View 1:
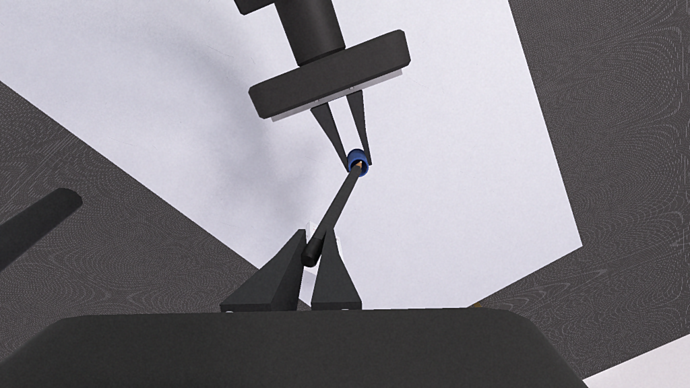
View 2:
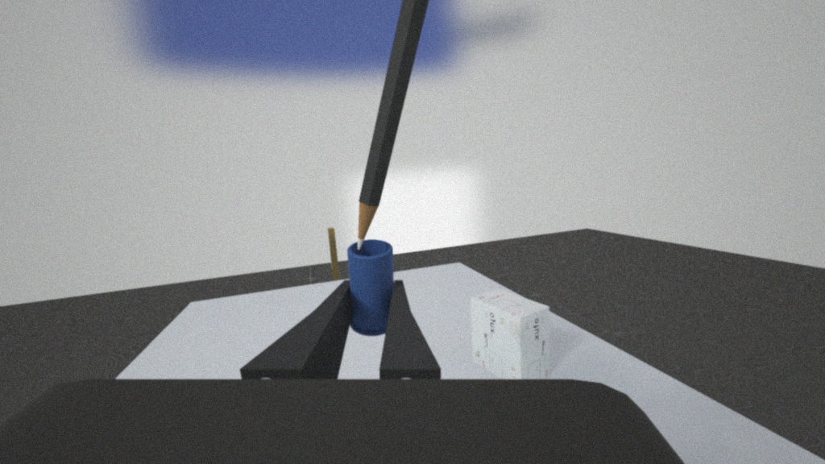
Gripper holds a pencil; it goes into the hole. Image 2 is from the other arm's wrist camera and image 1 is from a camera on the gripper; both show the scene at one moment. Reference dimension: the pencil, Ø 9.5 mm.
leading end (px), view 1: (361, 161)
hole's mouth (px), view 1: (358, 167)
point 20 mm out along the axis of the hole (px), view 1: (359, 173)
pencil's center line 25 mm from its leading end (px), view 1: (355, 171)
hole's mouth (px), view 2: (370, 247)
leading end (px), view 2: (358, 249)
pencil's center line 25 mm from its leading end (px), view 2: (371, 192)
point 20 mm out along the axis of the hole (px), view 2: (367, 204)
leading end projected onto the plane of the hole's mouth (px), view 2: (358, 253)
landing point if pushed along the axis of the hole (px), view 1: (360, 161)
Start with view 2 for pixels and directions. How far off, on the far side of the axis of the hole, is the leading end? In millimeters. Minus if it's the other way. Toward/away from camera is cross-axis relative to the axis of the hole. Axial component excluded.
-4.7
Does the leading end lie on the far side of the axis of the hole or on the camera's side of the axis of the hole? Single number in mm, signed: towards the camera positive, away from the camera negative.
4.7
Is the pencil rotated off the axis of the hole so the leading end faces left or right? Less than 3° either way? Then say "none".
left
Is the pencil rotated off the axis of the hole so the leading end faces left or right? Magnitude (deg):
15.1° left
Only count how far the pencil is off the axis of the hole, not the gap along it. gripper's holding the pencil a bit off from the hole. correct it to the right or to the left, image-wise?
to the right
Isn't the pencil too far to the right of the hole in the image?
No
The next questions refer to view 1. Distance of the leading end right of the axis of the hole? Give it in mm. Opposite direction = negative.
2.1
